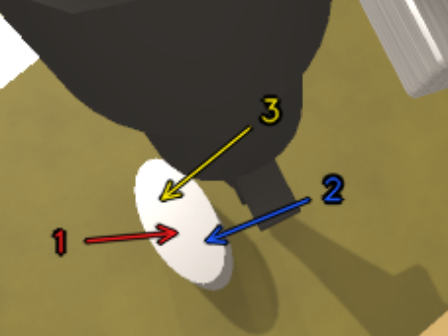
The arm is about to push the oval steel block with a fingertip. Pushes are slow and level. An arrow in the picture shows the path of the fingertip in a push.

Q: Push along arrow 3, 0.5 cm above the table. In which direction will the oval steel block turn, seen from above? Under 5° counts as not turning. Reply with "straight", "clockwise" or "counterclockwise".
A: counterclockwise
